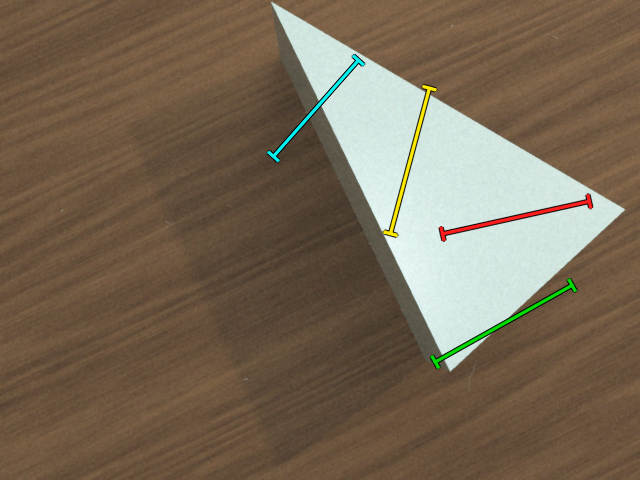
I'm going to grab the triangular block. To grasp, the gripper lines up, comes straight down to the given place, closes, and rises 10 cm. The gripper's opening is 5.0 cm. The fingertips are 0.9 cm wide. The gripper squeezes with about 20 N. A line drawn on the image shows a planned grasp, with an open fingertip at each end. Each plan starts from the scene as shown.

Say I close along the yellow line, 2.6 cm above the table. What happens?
A finger hits the triangular block on the way in.

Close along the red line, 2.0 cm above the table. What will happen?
A finger hits the triangular block on the way in.
